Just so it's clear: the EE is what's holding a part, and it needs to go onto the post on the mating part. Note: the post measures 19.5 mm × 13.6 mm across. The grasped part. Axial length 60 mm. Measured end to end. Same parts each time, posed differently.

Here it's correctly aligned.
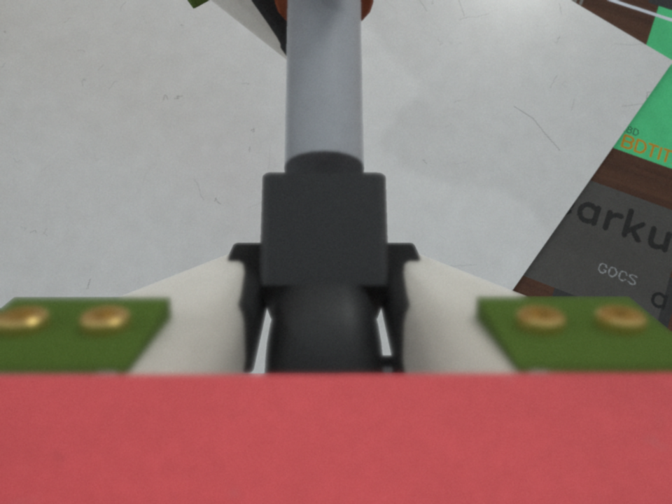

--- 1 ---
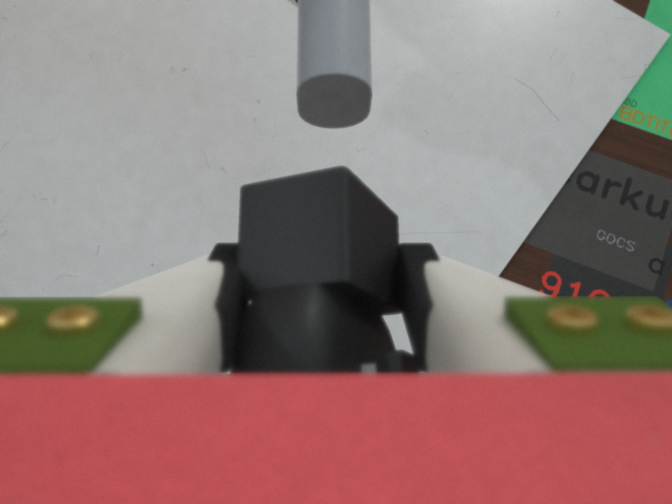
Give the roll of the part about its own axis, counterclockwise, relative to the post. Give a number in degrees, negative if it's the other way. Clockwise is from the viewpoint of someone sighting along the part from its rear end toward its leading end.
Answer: 25
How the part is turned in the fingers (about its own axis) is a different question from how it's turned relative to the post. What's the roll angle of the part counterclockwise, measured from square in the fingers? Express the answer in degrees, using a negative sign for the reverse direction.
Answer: 25
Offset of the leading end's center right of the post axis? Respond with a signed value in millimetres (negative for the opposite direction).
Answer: -2
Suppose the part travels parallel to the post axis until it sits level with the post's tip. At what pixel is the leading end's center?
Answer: (323, 99)
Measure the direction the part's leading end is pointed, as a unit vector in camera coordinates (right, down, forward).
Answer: [-0.01, -0.95, 0.30]
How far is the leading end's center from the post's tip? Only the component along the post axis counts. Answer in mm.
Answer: 20 mm

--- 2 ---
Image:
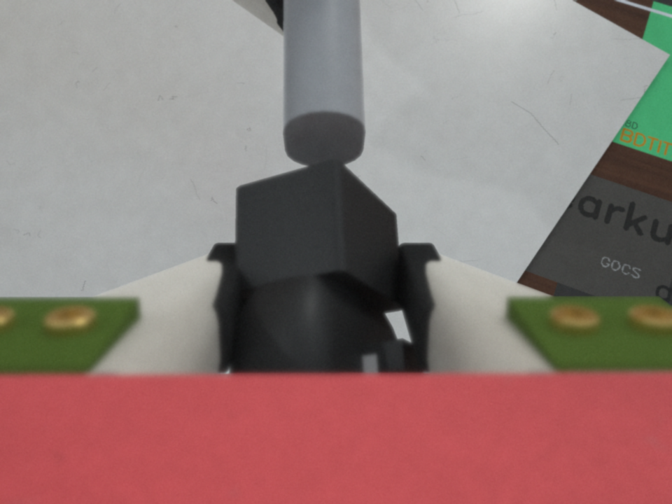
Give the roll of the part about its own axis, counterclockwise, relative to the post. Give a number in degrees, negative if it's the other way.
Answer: 28
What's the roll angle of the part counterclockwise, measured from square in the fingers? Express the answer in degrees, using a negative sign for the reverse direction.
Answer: 28
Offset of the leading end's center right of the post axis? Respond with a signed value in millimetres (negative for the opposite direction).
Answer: -1
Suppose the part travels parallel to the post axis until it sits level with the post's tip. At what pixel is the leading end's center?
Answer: (319, 157)
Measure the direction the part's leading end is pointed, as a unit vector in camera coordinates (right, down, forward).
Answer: [-0.04, -0.93, 0.36]
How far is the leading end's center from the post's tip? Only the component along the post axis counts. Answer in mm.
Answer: 8 mm

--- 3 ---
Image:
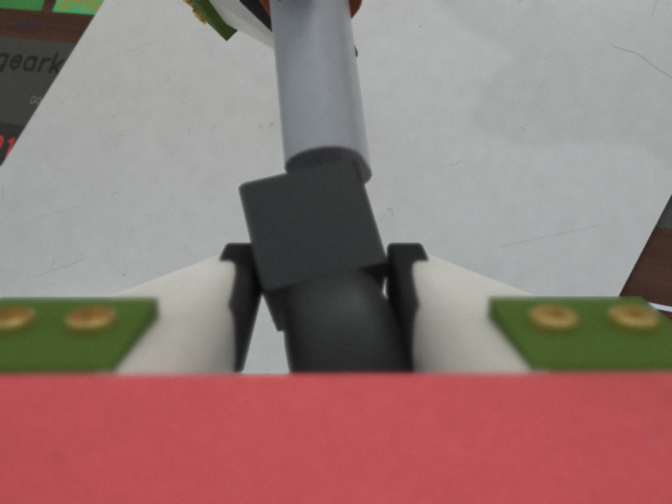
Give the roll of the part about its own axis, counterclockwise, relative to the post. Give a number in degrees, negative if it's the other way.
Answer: -17
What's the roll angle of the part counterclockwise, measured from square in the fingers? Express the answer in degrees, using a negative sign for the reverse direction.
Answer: 2
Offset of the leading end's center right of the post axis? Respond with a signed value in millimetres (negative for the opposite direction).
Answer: -5
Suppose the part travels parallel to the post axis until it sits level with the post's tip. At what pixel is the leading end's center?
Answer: (299, 176)
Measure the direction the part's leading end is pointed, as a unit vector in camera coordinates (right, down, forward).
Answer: [-0.25, -0.91, 0.34]
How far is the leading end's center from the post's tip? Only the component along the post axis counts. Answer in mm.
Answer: 5 mm

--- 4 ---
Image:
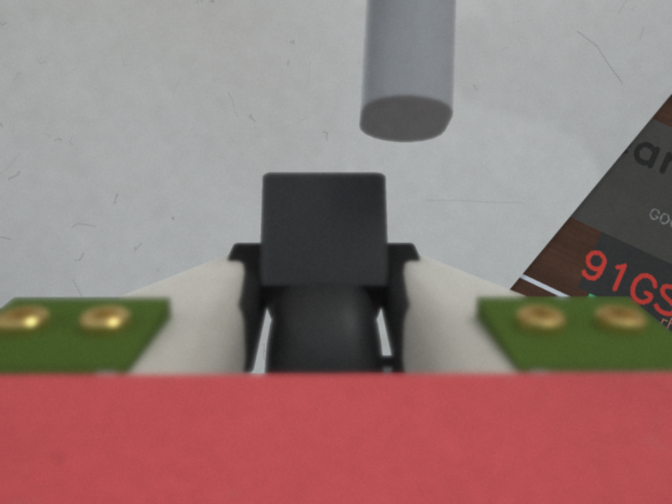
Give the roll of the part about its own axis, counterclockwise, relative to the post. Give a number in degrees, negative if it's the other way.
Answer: 0
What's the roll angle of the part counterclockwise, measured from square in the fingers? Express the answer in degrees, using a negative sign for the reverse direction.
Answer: 0
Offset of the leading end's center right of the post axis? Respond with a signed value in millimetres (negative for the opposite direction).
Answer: -12
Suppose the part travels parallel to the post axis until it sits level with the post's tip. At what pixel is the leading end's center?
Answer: (327, 146)
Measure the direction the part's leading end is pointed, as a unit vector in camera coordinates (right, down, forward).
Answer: [-0.01, -0.95, 0.30]
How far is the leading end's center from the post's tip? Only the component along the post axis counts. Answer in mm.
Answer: 10 mm

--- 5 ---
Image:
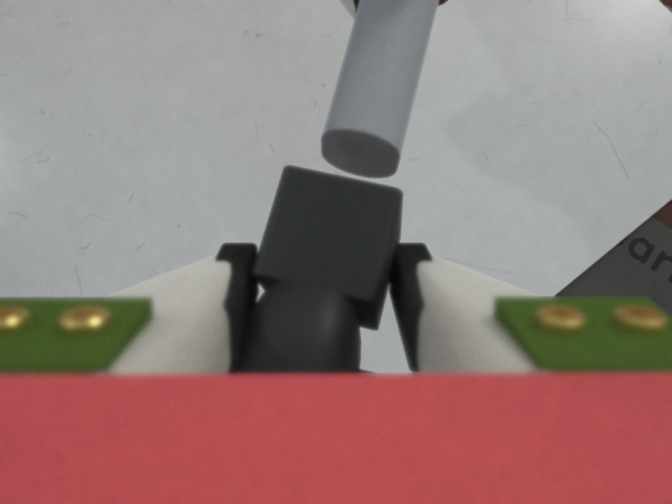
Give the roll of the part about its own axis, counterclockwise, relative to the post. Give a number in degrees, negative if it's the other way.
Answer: 5
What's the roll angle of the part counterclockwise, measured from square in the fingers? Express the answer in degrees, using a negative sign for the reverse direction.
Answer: 6
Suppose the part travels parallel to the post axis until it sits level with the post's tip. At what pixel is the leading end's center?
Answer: (358, 161)
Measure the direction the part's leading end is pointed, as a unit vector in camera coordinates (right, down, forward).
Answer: [0.25, -0.93, 0.26]
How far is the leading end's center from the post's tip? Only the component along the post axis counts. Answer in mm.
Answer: 8 mm

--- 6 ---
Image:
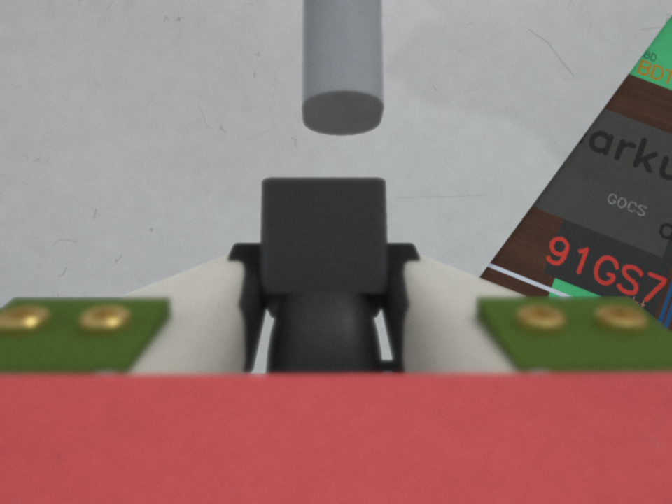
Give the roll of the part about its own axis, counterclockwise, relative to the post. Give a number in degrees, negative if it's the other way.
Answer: 0
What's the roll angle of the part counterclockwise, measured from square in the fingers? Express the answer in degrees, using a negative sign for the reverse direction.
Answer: 0
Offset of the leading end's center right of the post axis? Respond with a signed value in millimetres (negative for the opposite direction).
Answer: -3
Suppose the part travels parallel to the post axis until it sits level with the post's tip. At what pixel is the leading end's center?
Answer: (323, 123)
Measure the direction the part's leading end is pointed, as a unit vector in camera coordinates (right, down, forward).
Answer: [-0.01, -0.97, 0.24]
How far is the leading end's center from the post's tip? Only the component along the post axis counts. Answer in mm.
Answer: 14 mm

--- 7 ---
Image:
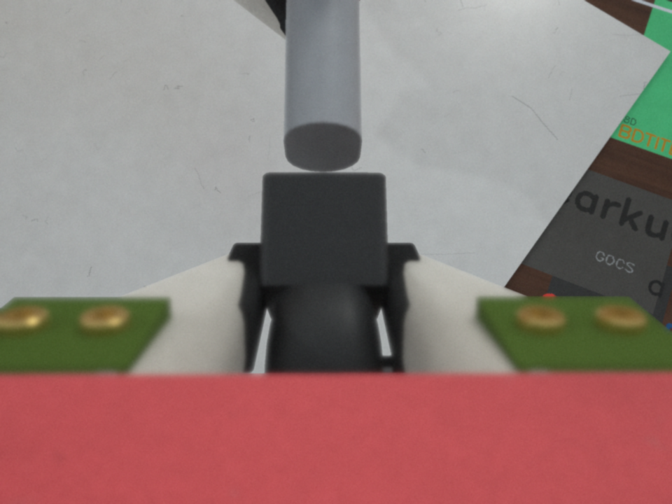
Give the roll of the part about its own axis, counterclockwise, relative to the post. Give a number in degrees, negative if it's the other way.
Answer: 0
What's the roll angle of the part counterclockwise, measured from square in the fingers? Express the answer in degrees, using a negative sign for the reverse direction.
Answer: 0
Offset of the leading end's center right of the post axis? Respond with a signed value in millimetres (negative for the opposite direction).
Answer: 0
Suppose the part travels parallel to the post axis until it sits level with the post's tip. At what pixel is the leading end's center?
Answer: (324, 148)
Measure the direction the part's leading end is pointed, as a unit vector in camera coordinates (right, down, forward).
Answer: [0.00, -0.95, 0.30]
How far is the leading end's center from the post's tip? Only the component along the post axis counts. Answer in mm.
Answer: 10 mm
